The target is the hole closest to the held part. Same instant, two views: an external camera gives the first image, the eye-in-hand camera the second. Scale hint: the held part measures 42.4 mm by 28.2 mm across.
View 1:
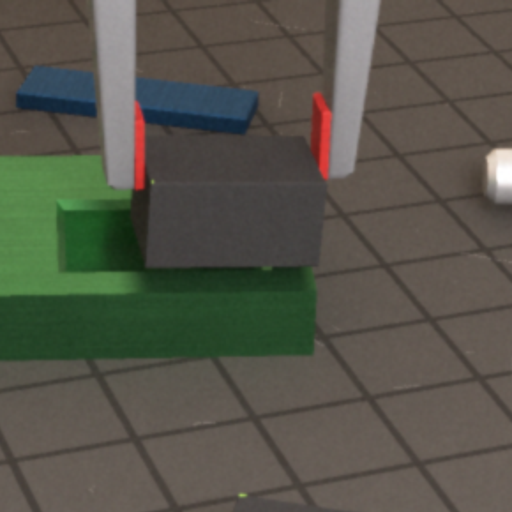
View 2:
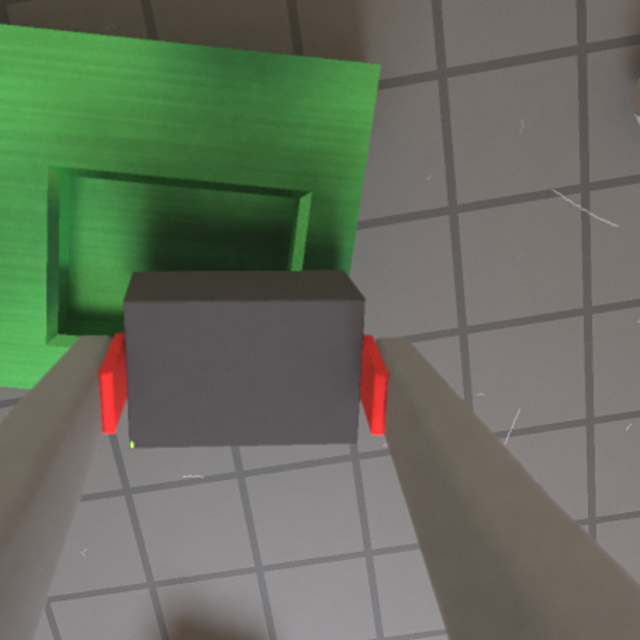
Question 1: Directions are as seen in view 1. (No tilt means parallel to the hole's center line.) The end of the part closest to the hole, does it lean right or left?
It leans left.
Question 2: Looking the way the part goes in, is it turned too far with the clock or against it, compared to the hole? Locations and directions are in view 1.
Against it
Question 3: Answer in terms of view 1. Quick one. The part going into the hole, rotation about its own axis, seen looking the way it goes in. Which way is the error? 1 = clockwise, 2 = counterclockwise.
2
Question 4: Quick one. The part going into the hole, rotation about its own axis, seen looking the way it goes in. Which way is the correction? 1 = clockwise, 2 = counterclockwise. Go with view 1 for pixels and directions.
1
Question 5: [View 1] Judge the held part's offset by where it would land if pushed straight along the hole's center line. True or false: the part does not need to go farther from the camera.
False
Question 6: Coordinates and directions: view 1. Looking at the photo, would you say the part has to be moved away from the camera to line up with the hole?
Yes
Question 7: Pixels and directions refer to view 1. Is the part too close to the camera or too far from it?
Too close
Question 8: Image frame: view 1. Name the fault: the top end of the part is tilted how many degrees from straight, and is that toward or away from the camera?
2.7 degrees away from the camera
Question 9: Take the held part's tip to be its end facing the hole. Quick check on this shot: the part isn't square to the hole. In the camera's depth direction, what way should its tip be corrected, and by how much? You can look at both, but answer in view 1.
Away from the camera, 2.7°
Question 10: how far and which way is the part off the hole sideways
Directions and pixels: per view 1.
15.3 mm right
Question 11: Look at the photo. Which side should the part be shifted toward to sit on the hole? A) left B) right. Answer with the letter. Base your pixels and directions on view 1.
A
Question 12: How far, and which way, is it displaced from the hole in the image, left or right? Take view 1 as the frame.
15.3 mm right
